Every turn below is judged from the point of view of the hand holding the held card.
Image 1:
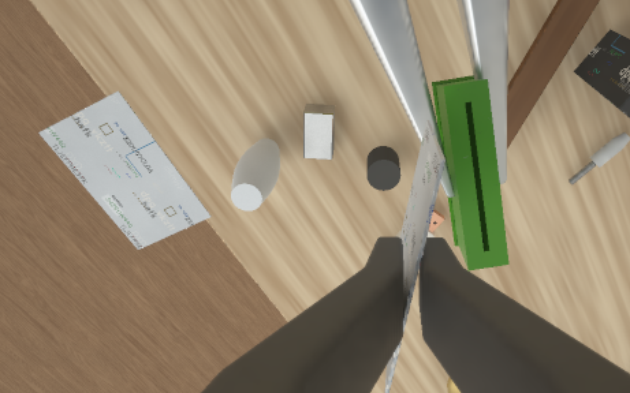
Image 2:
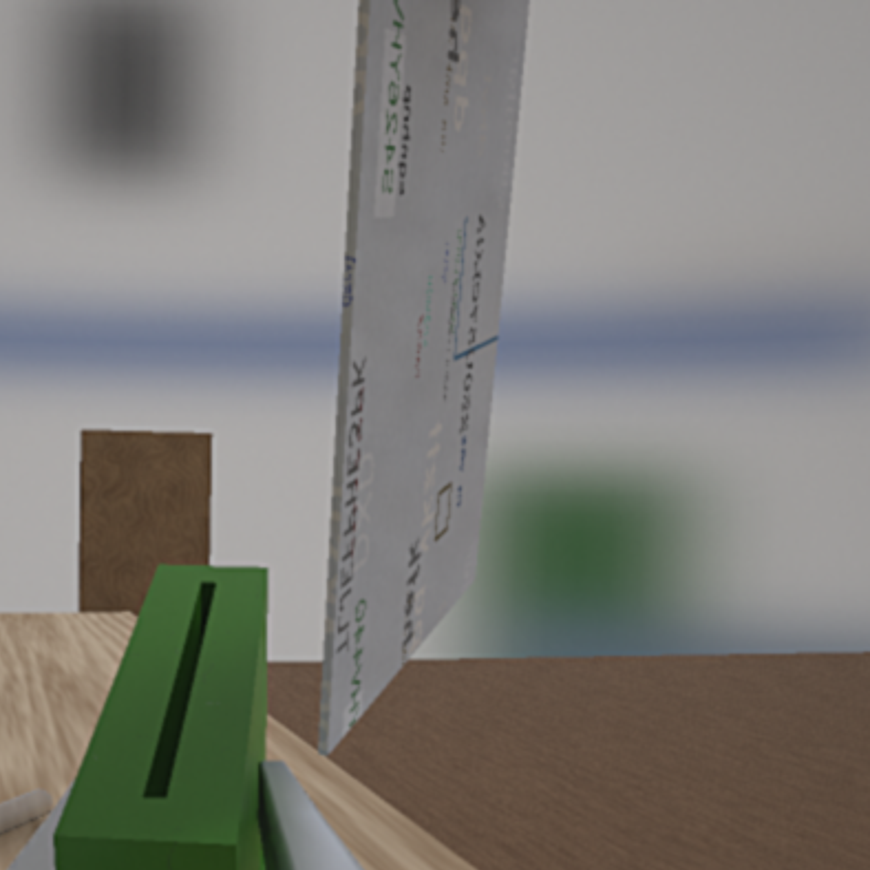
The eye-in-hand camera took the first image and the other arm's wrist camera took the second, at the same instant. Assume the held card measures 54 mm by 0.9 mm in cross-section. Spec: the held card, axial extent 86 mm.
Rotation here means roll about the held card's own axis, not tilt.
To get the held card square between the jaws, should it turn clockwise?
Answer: No
